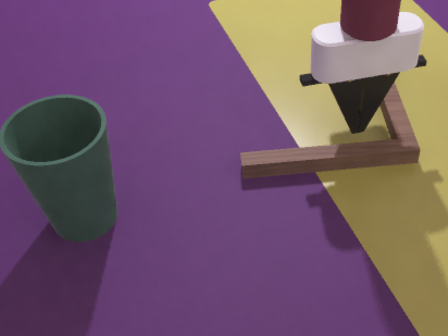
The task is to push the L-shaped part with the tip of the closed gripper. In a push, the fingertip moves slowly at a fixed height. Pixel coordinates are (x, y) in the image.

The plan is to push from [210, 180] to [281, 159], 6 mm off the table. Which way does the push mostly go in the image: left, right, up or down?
right

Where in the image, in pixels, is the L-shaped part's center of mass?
[356, 135]

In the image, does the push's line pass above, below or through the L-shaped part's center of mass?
Through it

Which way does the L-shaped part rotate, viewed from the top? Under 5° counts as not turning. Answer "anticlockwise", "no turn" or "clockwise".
no turn
